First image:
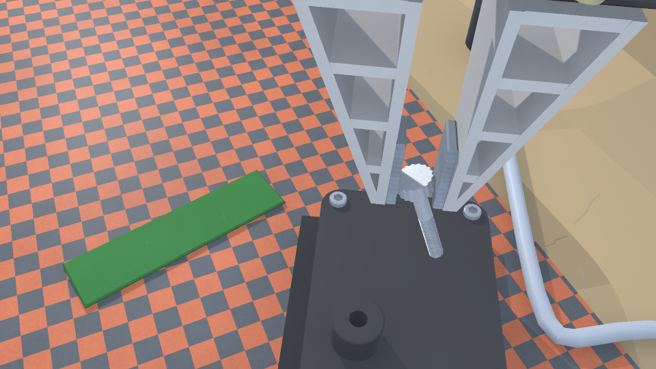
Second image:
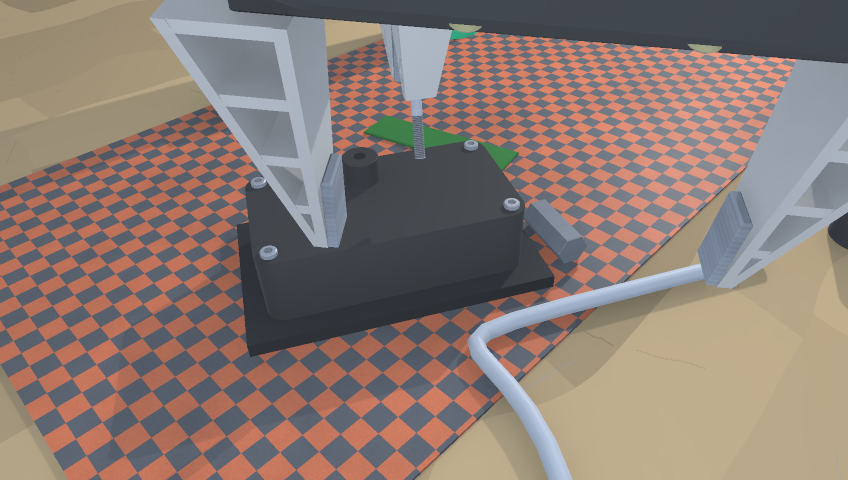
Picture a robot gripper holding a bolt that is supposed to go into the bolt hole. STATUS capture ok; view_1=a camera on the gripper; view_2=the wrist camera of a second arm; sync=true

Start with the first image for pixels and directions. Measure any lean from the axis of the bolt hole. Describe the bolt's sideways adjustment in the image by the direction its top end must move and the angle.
Right, 21°
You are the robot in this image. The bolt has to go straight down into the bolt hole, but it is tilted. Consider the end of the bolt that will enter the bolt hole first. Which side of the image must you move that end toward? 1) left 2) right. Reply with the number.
1
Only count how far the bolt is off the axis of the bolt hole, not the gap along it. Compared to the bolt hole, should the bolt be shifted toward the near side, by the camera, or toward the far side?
Toward the near side, 22.2 mm.
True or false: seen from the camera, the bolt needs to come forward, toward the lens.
True
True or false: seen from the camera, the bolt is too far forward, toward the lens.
False
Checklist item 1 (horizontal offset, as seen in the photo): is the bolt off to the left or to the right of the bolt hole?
Right
